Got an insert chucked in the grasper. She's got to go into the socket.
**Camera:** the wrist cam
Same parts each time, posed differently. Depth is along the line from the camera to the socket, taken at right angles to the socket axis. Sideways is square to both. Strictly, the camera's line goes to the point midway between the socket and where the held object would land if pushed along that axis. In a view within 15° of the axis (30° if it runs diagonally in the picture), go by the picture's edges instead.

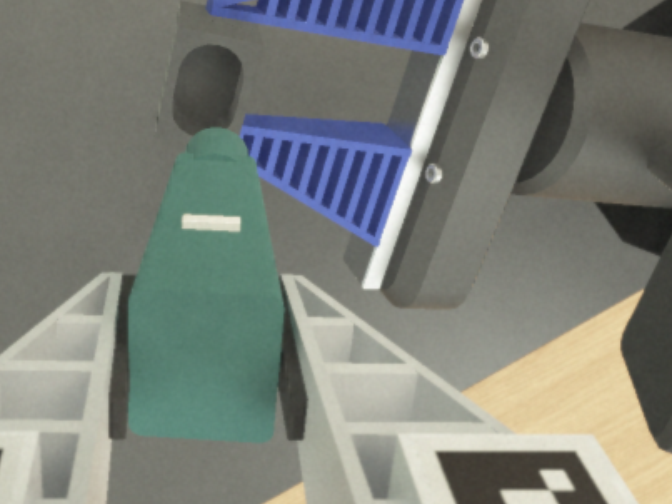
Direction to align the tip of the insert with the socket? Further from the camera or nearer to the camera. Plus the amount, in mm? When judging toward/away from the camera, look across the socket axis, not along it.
nearer, 4.8 mm
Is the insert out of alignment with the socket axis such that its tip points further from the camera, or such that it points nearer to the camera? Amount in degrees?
further, 1 degree
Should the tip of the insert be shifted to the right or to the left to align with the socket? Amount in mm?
left, 1.1 mm

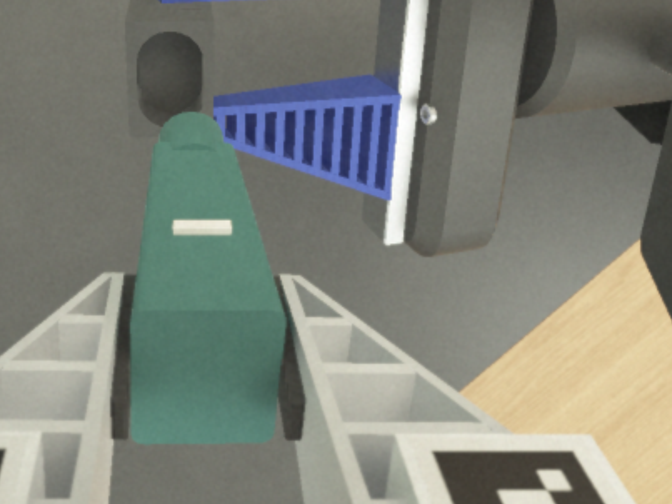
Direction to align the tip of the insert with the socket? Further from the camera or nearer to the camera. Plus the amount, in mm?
nearer, 4.6 mm
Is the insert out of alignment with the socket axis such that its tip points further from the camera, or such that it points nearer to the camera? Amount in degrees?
nearer, 5 degrees
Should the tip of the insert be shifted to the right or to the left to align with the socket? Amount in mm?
left, 3.7 mm

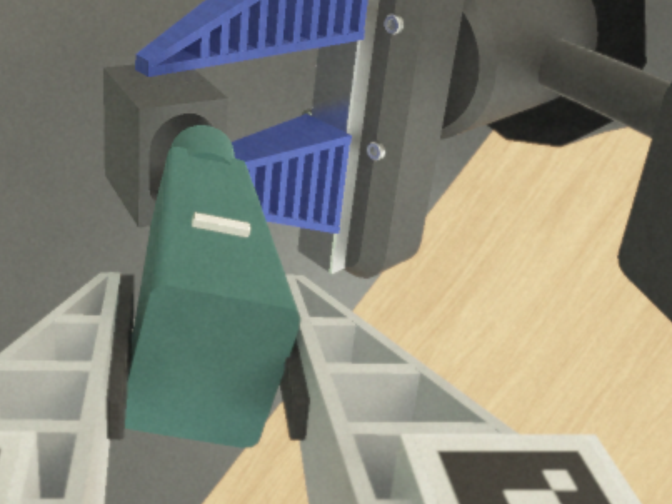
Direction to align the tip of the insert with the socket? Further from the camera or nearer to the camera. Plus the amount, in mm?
further, 5.1 mm
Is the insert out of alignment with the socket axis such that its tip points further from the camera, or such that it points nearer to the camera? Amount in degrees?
further, 14 degrees

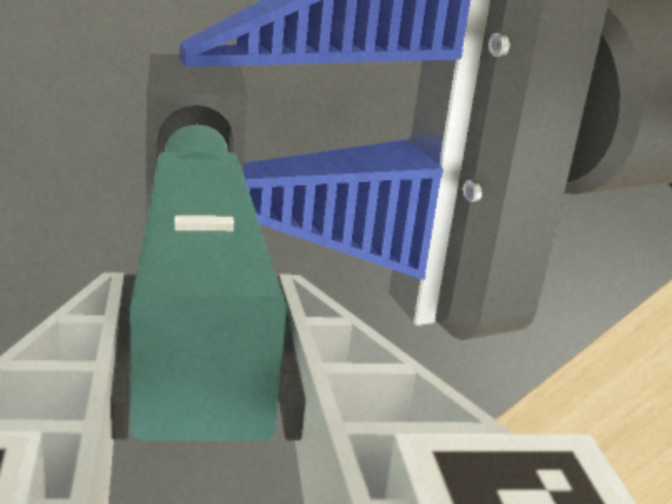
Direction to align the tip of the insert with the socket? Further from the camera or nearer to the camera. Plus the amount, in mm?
0.0 mm
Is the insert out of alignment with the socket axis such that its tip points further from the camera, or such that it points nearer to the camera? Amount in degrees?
0 degrees
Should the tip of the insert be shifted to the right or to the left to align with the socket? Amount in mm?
0.0 mm

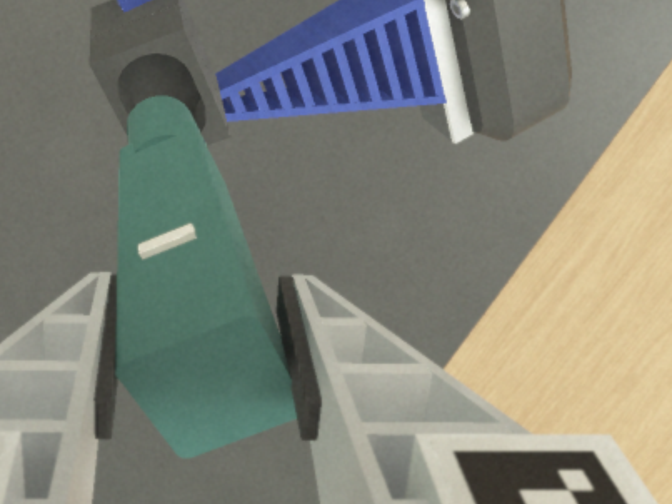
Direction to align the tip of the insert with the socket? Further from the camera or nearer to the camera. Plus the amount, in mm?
nearer, 0.1 mm
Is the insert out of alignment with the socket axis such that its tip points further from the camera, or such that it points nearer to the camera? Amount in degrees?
0 degrees
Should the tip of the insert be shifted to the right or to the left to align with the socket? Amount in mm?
left, 0.1 mm

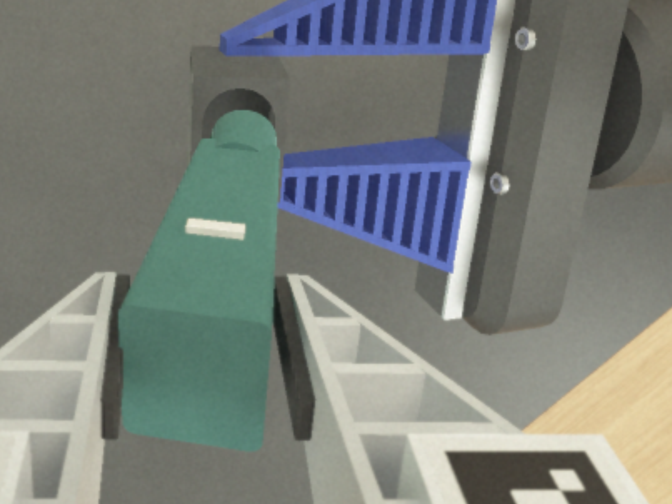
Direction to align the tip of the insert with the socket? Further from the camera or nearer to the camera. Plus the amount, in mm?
further, 2.0 mm
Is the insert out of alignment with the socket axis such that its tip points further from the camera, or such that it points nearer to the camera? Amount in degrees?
nearer, 6 degrees
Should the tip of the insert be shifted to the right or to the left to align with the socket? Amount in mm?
left, 0.5 mm
